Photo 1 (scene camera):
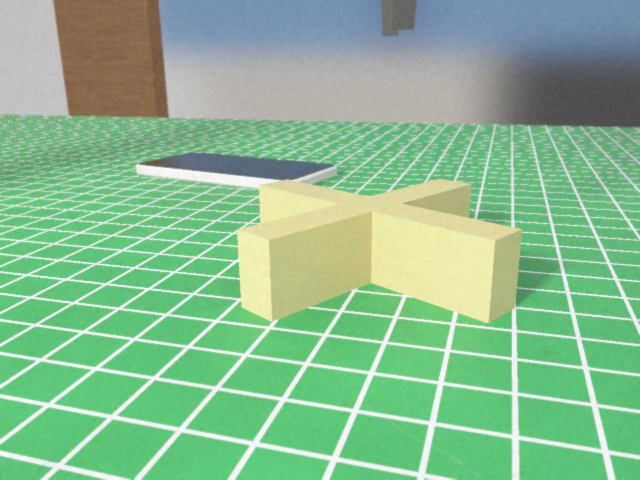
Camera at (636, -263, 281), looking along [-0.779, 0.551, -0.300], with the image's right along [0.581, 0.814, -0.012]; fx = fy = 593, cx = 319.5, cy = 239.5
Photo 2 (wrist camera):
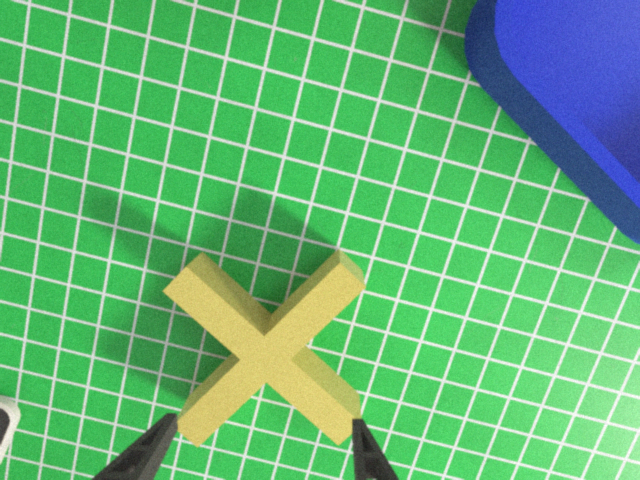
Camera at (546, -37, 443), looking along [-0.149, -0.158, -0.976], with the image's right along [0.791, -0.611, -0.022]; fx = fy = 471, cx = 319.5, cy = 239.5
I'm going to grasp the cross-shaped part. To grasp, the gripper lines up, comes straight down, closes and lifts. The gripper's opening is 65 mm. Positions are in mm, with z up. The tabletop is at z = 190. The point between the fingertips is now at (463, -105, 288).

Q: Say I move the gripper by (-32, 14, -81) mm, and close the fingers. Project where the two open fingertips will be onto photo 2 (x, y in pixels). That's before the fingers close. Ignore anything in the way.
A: (164, 346) and (283, 349)

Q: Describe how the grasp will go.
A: A finger hits the cross-shaped part on the way in.

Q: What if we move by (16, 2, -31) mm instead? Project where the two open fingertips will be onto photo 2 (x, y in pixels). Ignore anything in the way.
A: (225, 356) and (375, 360)

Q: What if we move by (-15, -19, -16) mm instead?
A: (193, 451) and (349, 455)

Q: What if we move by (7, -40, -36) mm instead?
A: (271, 428) and (413, 432)

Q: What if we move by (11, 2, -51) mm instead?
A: (225, 341) and (362, 345)
